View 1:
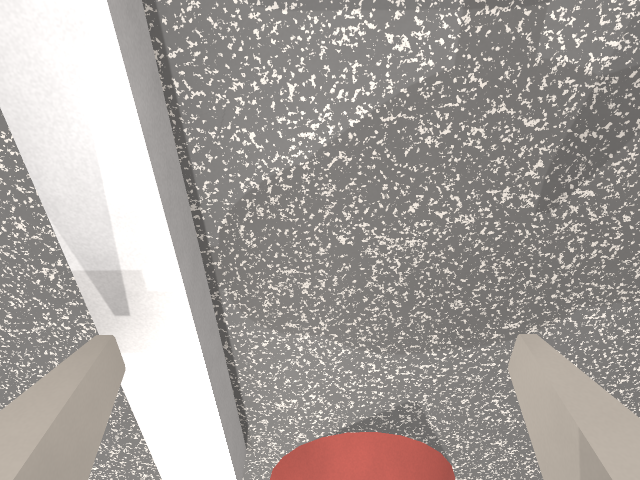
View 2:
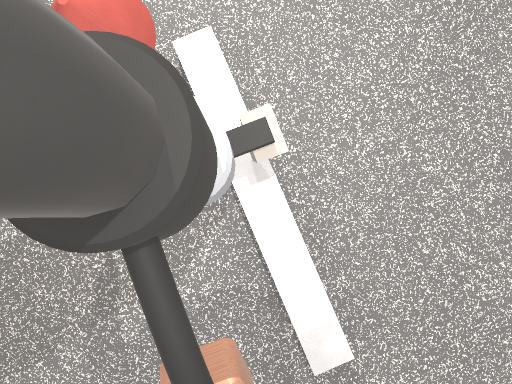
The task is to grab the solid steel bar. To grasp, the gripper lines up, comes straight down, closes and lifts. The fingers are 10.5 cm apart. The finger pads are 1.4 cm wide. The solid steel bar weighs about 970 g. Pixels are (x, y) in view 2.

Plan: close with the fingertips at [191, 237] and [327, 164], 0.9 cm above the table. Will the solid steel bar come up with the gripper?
Yes.
